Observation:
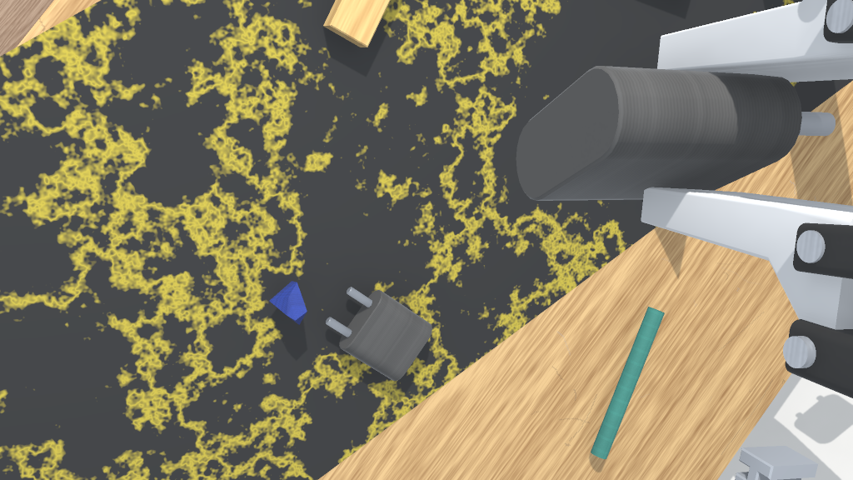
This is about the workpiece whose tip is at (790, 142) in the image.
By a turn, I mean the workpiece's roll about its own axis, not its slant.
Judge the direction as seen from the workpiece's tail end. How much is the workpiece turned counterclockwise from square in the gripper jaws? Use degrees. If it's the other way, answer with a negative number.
22
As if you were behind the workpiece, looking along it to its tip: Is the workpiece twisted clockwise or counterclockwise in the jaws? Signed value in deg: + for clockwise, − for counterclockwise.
-22
